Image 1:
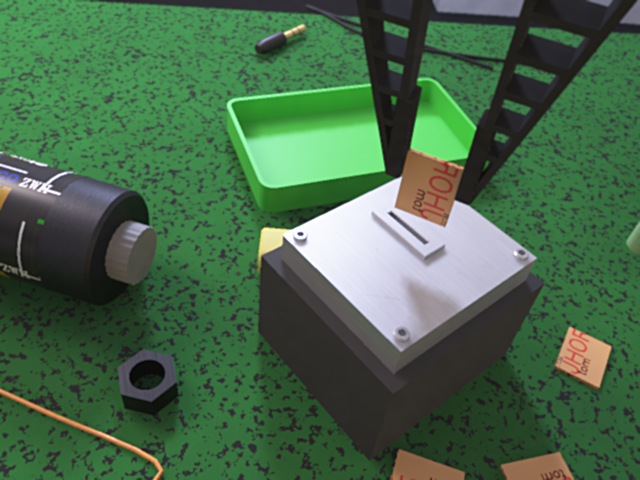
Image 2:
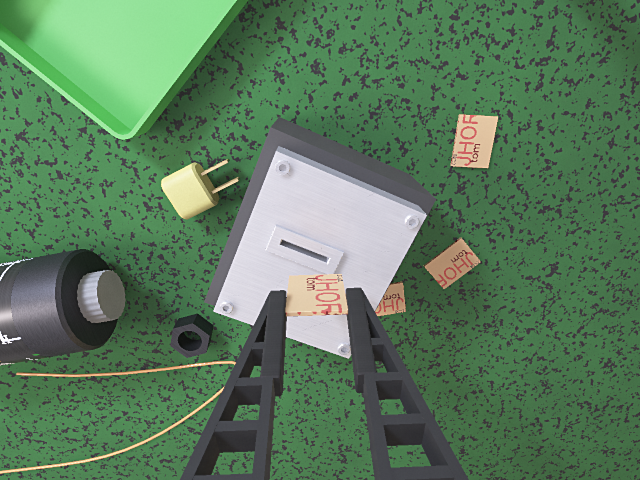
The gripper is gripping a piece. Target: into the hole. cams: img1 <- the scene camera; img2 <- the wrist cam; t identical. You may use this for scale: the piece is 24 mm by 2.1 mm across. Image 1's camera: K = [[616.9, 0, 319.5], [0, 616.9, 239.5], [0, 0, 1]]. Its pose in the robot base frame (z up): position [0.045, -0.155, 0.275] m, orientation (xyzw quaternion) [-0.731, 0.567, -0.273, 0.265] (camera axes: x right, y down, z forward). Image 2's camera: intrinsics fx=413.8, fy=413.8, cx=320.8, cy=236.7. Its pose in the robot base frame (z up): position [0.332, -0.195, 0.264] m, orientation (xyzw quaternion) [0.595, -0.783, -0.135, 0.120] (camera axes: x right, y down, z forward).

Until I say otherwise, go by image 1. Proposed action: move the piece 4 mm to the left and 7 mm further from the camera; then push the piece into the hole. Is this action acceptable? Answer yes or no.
No. Roll the piece 25° clockwise, as seen from its rear end. Then make that move, and slide it straight in.

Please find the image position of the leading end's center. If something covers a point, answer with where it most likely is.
(420, 216)

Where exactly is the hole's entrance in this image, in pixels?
(408, 227)

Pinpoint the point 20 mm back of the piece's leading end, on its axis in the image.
(430, 181)

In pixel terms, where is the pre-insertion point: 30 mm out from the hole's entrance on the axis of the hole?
(422, 177)

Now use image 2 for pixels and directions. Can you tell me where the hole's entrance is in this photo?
(304, 251)

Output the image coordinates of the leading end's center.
(315, 276)

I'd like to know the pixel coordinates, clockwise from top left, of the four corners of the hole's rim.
(282, 240), (329, 258), (327, 263), (279, 245)

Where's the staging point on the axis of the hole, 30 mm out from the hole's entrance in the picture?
(304, 279)

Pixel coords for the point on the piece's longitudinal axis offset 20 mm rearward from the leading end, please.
(316, 298)

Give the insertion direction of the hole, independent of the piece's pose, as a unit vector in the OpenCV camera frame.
[-0.03, -0.35, 0.94]

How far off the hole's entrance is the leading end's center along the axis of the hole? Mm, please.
14 mm

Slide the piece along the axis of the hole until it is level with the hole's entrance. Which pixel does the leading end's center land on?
(315, 263)

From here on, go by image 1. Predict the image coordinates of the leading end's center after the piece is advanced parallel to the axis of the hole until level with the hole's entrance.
(413, 239)

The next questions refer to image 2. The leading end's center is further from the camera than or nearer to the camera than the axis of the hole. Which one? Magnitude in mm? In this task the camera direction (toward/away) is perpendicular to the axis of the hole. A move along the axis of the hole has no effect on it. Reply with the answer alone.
6 mm further

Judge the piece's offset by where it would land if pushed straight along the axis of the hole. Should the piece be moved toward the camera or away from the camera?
toward the camera
